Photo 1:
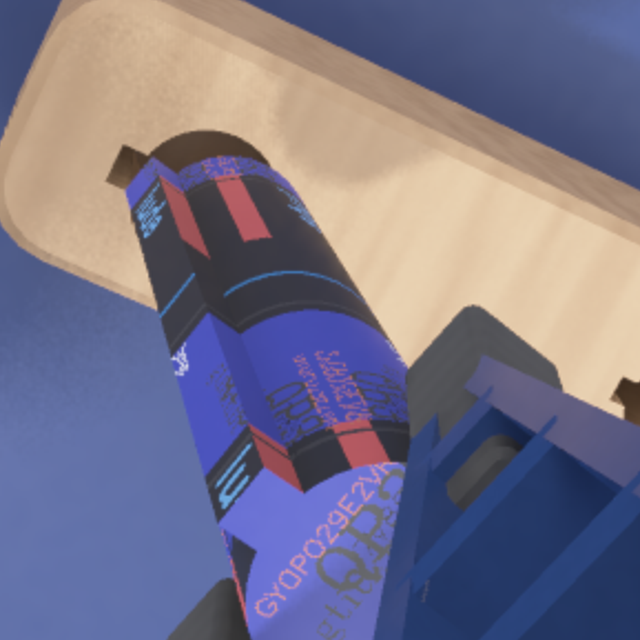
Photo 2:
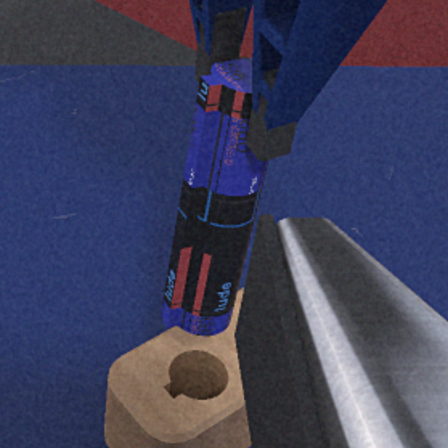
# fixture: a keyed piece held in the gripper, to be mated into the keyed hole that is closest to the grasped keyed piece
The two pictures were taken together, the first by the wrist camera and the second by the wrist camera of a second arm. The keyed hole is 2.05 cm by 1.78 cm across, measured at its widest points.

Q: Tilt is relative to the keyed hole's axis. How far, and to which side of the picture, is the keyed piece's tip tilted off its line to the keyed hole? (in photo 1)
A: 6° to the left

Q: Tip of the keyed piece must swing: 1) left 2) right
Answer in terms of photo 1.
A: 2

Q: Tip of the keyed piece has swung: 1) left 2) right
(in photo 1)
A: 1

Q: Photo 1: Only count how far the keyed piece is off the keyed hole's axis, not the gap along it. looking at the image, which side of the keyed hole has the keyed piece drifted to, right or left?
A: right

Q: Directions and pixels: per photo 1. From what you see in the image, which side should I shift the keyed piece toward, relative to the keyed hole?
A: The left

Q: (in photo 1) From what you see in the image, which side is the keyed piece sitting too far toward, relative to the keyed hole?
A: The right

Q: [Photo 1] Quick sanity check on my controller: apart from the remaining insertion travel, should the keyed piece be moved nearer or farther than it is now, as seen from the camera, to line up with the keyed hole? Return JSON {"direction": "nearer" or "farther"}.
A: {"direction": "farther"}

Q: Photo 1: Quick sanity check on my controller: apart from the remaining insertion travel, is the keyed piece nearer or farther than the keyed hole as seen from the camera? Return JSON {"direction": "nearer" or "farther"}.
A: {"direction": "nearer"}

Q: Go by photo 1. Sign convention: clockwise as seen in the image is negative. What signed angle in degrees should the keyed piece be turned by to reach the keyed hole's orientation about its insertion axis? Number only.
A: 13
